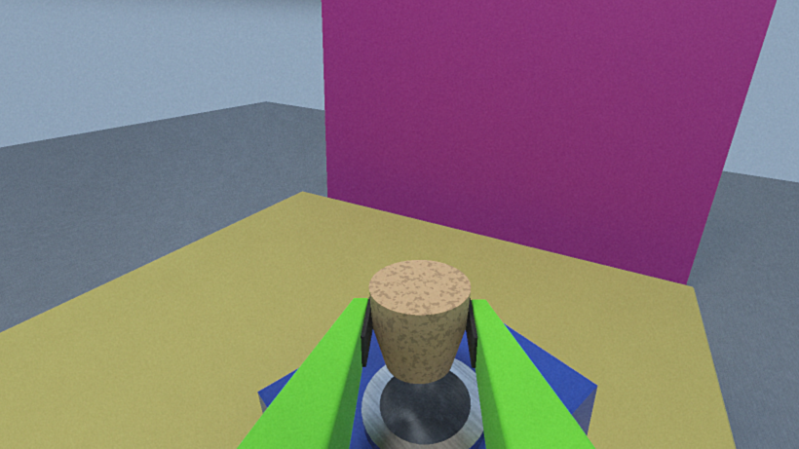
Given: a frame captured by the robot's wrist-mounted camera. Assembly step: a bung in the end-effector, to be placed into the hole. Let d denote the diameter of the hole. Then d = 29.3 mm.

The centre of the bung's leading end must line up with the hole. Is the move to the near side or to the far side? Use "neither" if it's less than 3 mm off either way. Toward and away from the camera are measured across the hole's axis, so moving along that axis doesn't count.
near side
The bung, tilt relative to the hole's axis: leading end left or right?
left
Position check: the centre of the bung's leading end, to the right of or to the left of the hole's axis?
left
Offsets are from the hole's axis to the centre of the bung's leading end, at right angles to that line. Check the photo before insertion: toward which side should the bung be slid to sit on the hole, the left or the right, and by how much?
The right, 2 mm
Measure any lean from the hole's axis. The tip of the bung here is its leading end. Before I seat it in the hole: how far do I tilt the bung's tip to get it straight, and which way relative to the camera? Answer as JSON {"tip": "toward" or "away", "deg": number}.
{"tip": "away", "deg": 6}
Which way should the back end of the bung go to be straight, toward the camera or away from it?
Toward the camera, by 6°.
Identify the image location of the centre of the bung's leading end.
(419,358)
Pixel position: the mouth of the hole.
(425,400)
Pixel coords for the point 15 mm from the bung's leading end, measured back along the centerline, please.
(419,318)
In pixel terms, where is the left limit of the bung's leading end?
(385,358)
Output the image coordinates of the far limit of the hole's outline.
(424,364)
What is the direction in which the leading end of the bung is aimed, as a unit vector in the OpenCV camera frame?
[-0.02, 0.95, 0.31]
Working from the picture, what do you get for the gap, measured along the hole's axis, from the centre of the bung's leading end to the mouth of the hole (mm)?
12
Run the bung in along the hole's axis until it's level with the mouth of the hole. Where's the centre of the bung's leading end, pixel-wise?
(419,385)
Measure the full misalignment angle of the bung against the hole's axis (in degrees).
6
